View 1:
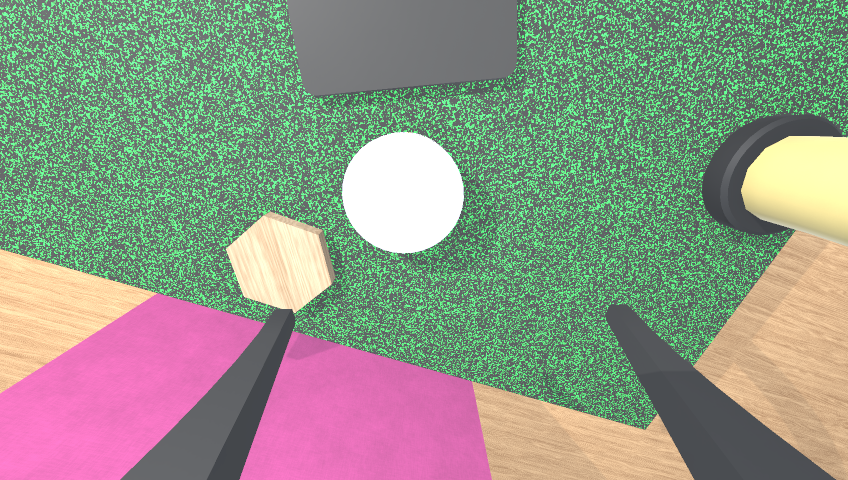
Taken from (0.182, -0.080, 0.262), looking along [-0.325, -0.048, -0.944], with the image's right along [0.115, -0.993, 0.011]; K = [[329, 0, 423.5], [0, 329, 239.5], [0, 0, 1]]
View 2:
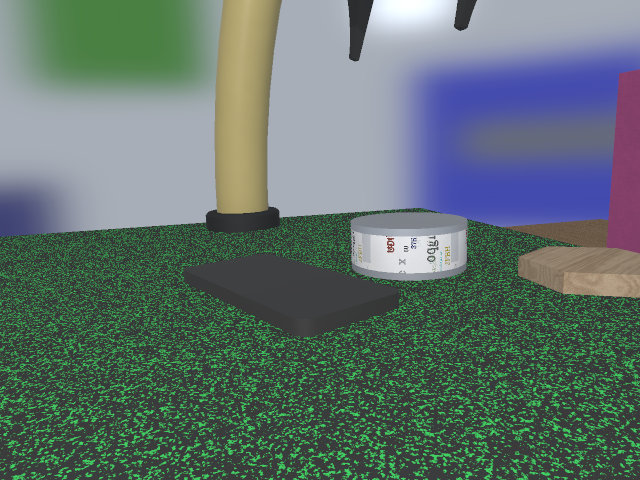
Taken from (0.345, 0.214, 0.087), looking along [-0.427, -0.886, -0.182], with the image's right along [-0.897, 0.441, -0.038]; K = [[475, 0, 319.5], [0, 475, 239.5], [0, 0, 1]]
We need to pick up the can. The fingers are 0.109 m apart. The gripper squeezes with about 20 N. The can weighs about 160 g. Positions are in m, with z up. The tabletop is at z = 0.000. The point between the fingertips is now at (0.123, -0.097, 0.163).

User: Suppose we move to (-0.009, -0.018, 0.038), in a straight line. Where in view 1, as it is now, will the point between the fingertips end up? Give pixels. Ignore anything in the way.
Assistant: (320, 360)

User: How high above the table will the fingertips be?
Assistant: 0.038 m

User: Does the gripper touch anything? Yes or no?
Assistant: No
